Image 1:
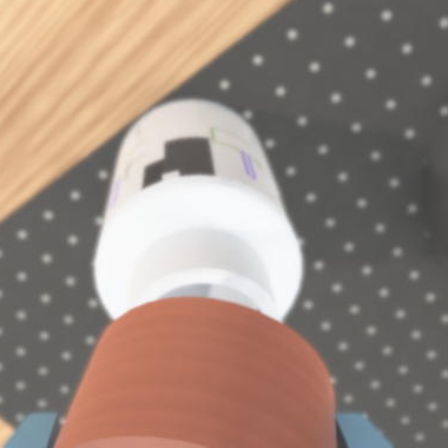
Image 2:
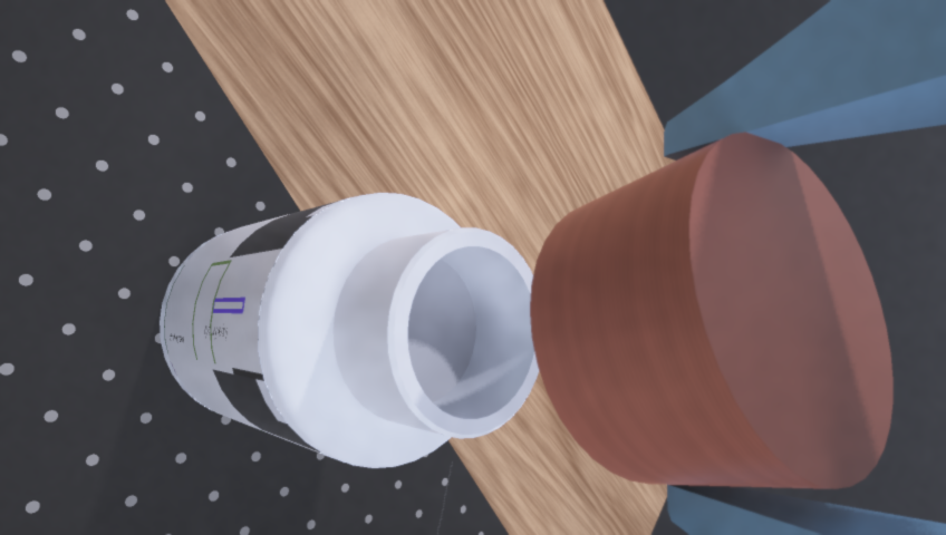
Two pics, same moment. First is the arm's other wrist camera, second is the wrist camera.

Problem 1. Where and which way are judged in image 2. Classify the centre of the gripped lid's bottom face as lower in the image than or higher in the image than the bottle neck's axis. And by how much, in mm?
higher, 0.5 mm

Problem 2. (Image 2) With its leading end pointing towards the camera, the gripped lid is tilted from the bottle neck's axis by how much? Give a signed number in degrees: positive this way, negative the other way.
-6

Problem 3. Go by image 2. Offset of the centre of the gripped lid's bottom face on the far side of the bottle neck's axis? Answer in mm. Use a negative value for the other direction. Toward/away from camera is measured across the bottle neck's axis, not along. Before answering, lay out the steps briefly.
Image 2: leading end at [636, 335], bottle neck at [477, 331]
Image 1: leading end at [209, 386], bottle neck at [202, 336]
Let g be the gap along the axis, d the offset away from image 2's camera, and s the offset downward in image 2
s ≈ -0.5 mm
In image 2 it looks 21.2 mm out along the axis: 0.67 g + 0.74 d = 21.2
In image 1 it looks 7.5 mm out along the axis: 0.66 g - 0.75 d + 0.09 s = 7.5
Solving: g = 21.7 mm, d = 9.0 mm
Answer: +9.0

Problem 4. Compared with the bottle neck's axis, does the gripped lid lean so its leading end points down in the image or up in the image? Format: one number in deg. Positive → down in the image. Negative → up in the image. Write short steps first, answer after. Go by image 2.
Leading end at [636, 335]
20 mm back along its center line: [782, 303]
If it were straight, that would be at [796, 341]
The difference has a component of 37.8 px up in the image
At about 9.24 px/mm, that's 37.8 / 9.24 = 4.1 mm
Its rear end leans asin(4.1 / 20) = 12° that way, so its leading end points down in the image
Answer: +12
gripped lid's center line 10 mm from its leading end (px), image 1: [199, 444]
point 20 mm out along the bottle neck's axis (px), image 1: [208, 419]
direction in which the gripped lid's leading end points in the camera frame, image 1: [0.21, -0.49, 0.85]
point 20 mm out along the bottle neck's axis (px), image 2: [584, 336]
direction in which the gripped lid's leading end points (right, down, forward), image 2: [-0.56, 0.26, 0.79]
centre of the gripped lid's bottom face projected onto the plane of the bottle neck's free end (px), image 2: [519, 330]
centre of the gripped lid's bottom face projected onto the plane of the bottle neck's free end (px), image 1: [202, 299]
